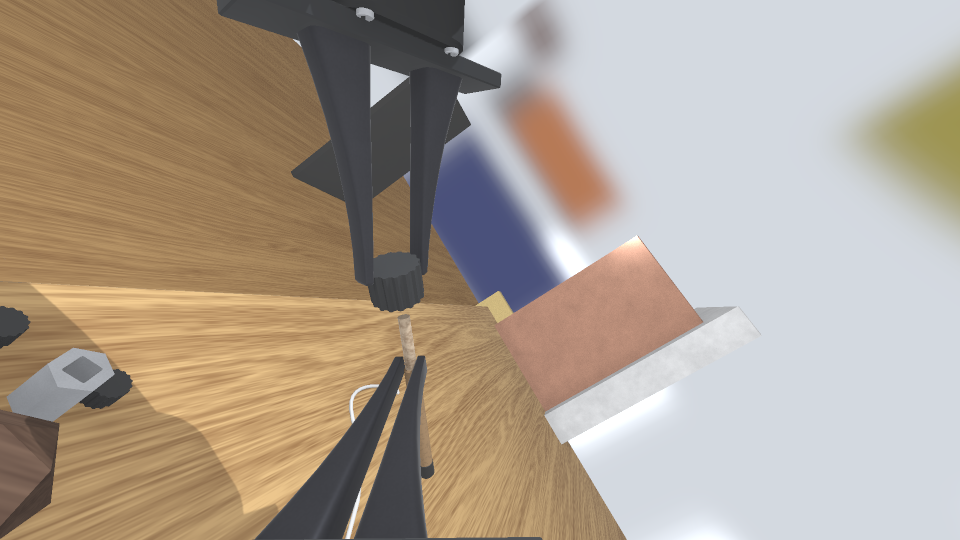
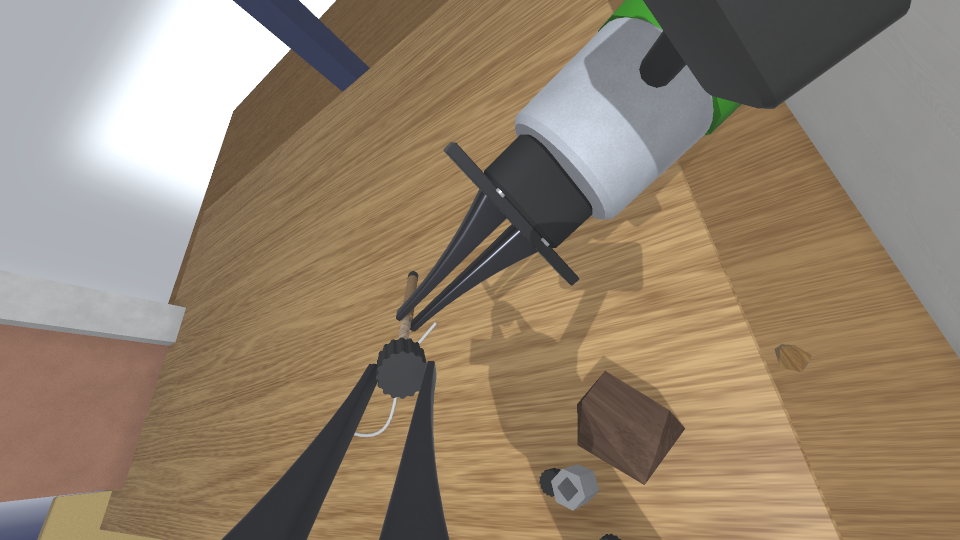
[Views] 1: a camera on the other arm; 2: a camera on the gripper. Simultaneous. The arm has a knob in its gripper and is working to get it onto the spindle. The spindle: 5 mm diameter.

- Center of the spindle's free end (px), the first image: (403, 316)
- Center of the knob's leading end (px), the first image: (398, 296)
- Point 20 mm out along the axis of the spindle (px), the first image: (396, 271)
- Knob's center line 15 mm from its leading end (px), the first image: (392, 264)
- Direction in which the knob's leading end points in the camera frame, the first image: [0.03, 0.86, 0.51]
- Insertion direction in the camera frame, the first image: [0.07, 0.95, 0.30]
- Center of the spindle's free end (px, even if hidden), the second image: (402, 345)
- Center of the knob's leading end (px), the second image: (401, 359)
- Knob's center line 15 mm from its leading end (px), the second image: (402, 375)
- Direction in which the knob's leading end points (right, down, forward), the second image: [-0.24, -0.19, 0.95]
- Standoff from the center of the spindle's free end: 8.8 mm
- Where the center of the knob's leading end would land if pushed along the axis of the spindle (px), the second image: (403, 348)
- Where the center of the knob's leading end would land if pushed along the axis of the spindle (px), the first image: (401, 315)
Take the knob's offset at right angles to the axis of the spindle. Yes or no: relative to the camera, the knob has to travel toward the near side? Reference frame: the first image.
Yes
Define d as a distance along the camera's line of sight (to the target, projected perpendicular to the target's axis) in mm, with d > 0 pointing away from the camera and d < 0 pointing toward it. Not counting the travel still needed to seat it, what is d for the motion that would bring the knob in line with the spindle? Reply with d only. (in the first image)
-1.5
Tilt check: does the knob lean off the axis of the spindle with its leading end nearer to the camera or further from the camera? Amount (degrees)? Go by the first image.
Further, 13°
